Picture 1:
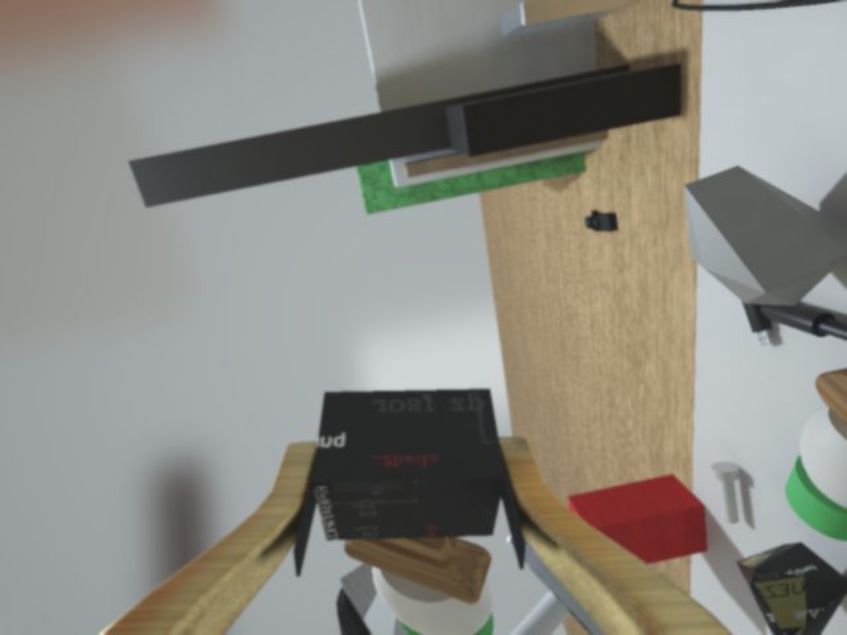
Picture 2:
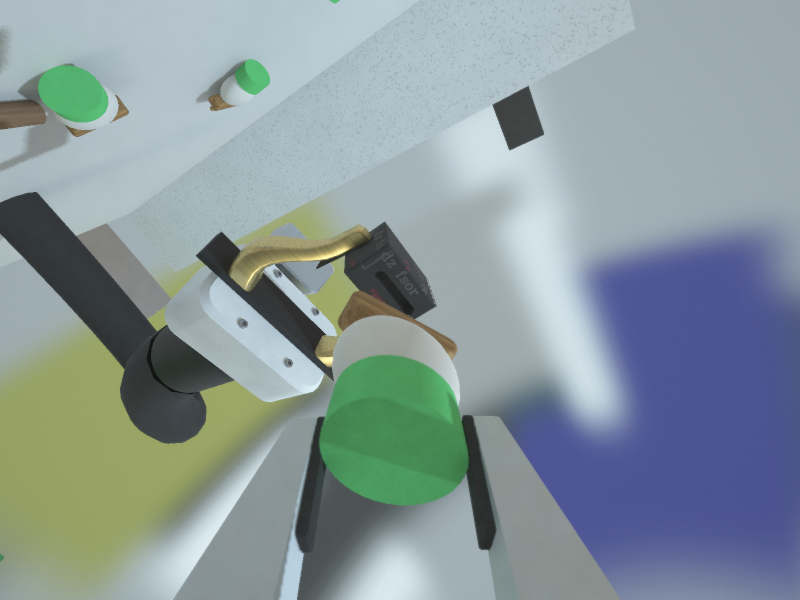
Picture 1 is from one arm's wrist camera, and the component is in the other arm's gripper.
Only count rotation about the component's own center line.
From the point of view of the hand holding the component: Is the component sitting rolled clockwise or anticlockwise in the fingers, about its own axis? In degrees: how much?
30° clockwise
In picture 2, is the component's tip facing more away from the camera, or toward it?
away
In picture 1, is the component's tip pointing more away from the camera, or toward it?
toward
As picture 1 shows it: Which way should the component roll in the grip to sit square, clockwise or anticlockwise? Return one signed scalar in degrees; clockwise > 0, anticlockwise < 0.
30
